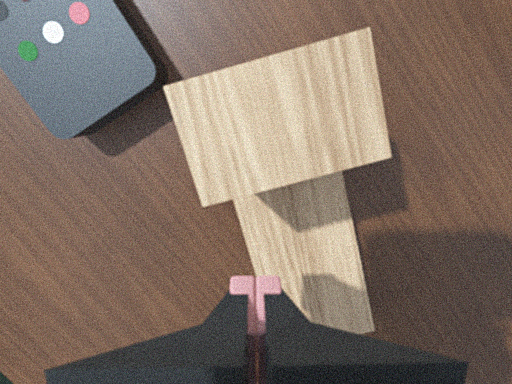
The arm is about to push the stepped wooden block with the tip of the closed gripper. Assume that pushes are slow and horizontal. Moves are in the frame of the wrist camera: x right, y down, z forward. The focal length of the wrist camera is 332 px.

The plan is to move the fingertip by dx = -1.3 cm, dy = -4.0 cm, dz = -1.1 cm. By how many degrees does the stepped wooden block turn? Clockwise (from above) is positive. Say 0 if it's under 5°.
18

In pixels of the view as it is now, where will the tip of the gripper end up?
(208, 166)

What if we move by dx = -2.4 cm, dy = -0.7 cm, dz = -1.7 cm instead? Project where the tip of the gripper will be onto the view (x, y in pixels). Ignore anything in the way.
(160, 295)

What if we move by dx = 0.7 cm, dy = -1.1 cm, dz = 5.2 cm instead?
(271, 240)
